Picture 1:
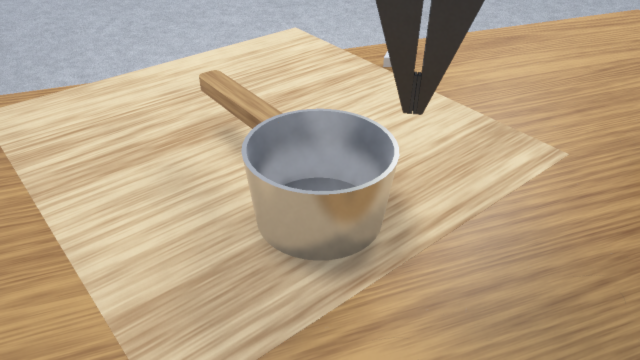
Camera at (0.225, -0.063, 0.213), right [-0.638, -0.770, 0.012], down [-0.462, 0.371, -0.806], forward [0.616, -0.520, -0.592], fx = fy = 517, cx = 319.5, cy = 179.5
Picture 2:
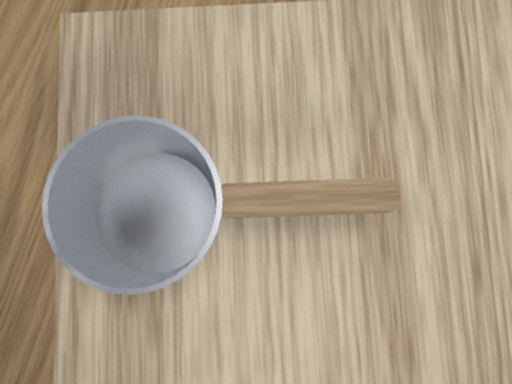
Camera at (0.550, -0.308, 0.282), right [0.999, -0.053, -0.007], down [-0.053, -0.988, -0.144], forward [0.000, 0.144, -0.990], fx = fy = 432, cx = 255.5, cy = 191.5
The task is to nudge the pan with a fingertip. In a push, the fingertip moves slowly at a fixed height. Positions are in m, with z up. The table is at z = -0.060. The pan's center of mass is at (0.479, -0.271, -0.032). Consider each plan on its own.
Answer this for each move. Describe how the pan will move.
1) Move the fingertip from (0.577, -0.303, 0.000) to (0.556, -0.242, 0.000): It slides, and turns counterclockwise by about 25° (seen from above).
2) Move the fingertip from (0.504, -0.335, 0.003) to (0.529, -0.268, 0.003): It slides, and turns counterclockwise by about 20° (seen from above).
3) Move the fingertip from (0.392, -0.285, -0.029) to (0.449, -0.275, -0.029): It slides along with almost no turn.
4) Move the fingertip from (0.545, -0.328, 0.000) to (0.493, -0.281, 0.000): It slides along with almost no turn.
